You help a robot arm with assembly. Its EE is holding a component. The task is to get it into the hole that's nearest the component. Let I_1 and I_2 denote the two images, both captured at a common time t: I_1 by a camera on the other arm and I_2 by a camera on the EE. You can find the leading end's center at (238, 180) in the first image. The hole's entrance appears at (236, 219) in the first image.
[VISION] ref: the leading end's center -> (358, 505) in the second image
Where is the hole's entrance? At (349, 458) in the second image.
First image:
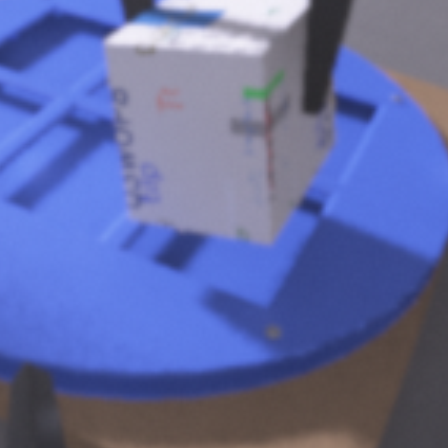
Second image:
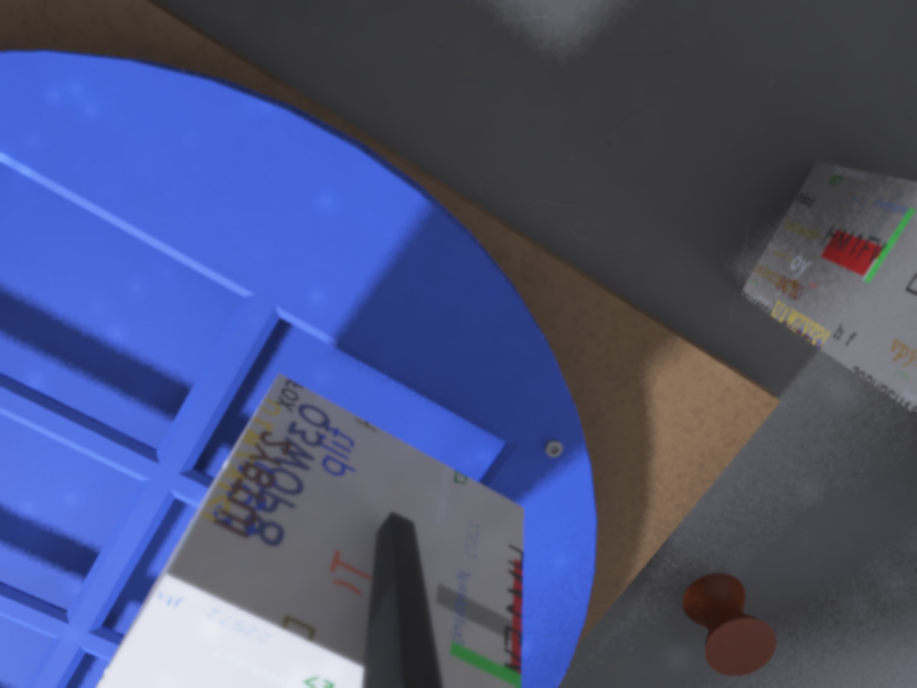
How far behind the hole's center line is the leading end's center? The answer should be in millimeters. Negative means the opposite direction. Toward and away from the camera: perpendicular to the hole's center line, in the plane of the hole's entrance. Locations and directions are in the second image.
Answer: +1.6
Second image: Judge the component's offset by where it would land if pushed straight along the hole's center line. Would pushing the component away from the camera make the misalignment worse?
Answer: Yes
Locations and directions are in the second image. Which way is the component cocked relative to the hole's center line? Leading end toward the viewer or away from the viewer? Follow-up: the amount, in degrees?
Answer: 11.5° toward
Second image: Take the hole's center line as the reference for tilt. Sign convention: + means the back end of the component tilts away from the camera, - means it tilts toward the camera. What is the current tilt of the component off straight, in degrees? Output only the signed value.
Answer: +11.5
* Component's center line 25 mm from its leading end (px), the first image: (232, 99)
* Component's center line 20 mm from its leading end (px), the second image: (336, 577)
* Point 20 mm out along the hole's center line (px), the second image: (340, 505)
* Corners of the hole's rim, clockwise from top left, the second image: (279, 318), (507, 445), (411, 579), (190, 471)
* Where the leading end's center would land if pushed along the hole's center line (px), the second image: (364, 466)
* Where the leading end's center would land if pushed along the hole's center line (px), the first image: (230, 225)
